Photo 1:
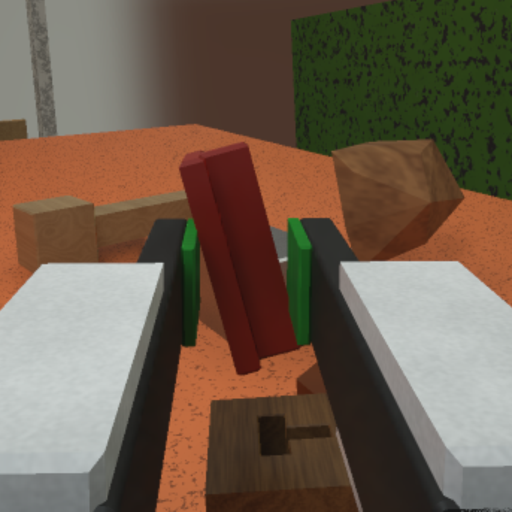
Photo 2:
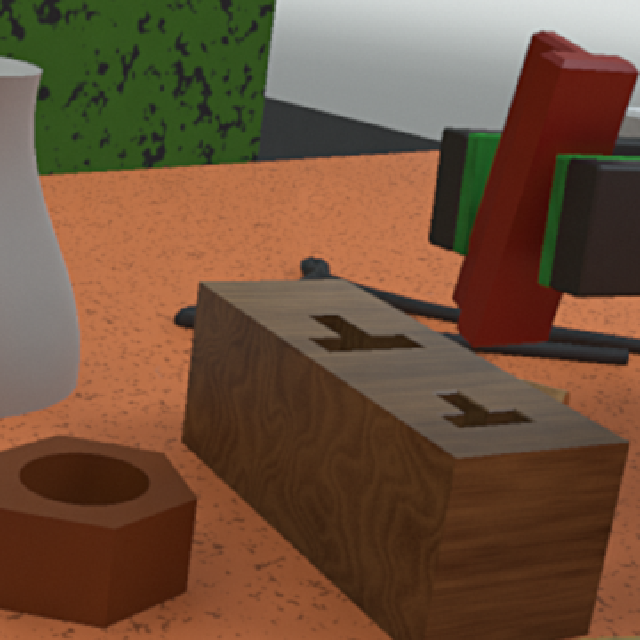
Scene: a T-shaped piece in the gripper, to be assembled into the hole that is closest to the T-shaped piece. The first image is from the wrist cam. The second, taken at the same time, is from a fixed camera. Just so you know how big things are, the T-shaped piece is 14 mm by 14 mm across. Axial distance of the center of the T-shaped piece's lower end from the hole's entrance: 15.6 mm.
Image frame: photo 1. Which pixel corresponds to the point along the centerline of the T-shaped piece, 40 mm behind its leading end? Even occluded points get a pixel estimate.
(220, 173)

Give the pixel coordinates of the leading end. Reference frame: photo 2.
(484, 325)

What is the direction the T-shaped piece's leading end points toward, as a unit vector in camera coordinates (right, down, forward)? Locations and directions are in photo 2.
[-0.22, 0.86, 0.47]

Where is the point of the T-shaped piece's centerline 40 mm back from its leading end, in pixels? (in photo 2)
(562, 80)

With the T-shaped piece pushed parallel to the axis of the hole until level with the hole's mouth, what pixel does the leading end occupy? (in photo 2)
(467, 418)

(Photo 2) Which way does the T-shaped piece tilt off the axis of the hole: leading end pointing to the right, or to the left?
Left

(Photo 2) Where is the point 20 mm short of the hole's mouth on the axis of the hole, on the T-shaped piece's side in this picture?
(492, 289)

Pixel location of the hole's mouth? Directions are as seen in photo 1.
(294, 432)

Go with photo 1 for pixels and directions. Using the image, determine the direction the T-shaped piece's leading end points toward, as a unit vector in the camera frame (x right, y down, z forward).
[0.26, 0.96, 0.13]

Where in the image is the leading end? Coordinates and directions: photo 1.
(269, 354)

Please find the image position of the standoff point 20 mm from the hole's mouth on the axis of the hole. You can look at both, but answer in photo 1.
(290, 341)

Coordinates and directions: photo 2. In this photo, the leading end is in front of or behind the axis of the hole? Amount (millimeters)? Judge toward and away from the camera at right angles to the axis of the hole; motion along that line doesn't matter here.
In front, 5.7 mm

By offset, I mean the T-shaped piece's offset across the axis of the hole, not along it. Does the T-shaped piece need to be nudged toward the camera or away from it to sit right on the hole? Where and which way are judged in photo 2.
Away from it

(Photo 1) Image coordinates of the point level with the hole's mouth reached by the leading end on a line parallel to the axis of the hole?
(273, 423)

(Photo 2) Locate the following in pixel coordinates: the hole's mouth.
(471, 407)

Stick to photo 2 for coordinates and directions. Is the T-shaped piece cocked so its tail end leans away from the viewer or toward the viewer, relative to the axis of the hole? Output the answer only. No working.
Toward

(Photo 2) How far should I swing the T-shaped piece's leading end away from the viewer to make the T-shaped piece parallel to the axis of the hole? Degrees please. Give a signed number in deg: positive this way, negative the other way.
-10

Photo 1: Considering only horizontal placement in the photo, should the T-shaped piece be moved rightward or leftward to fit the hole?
It should be moved rightward.

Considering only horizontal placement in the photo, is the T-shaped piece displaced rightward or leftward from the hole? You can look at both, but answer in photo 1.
It's displaced leftward.
